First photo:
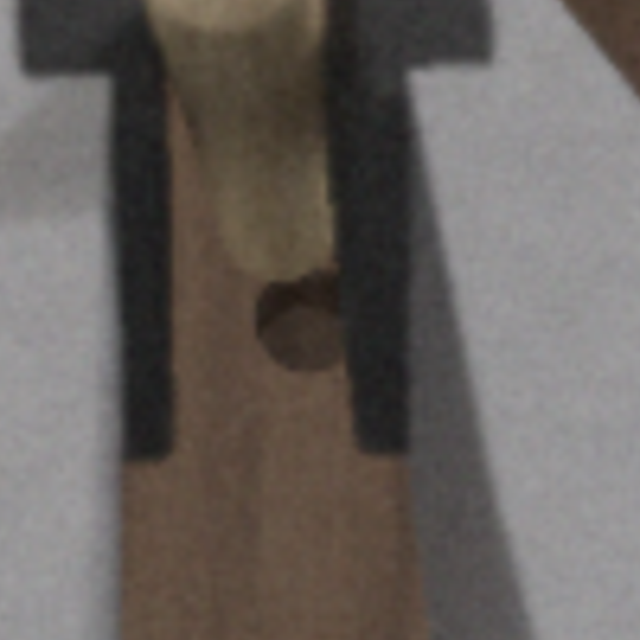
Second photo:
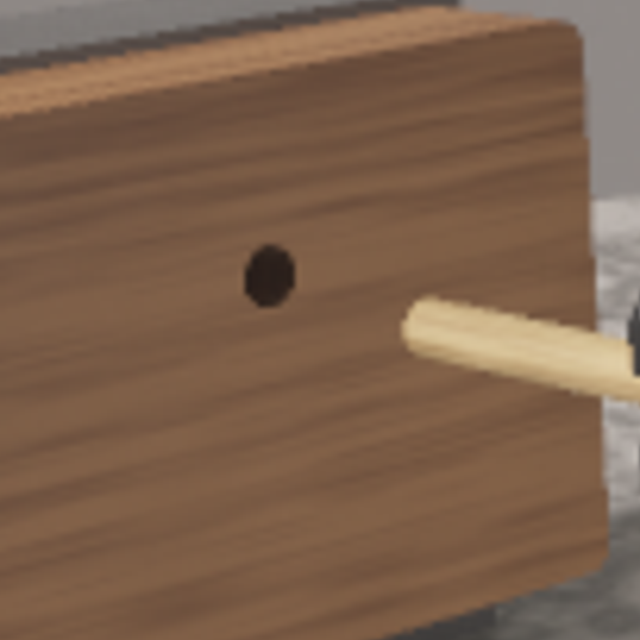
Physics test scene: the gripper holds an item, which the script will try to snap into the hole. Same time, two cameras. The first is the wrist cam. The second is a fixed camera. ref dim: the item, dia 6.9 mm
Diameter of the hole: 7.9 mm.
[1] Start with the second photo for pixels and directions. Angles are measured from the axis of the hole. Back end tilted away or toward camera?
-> away
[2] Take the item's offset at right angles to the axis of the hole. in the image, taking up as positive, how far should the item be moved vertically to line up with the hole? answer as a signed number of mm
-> +2.1 mm
